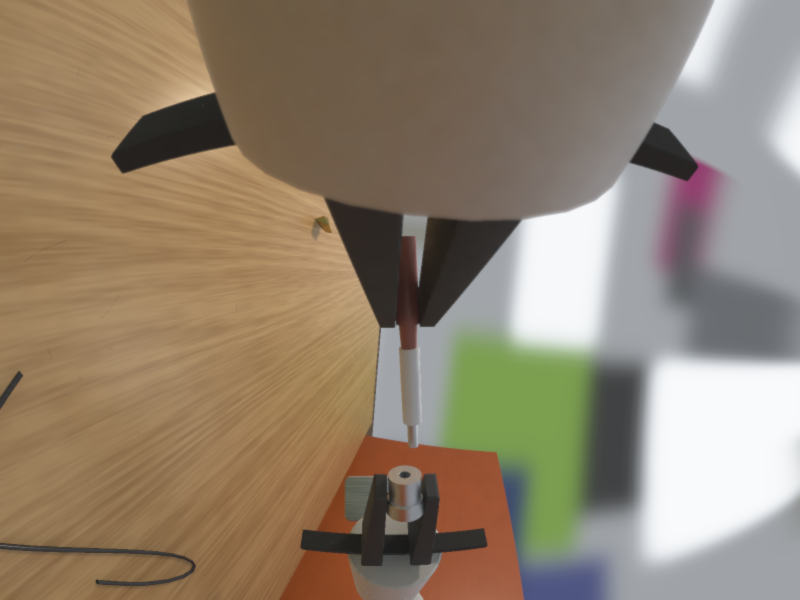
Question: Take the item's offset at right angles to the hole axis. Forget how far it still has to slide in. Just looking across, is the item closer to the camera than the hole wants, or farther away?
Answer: farther away

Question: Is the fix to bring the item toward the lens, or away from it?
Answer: Toward the lens, 5.1 mm.

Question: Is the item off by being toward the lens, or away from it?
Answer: Away from the lens, 5.1 mm.

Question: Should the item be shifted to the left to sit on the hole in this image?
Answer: Yes

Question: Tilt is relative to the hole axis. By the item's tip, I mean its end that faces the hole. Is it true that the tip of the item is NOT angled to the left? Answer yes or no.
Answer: yes
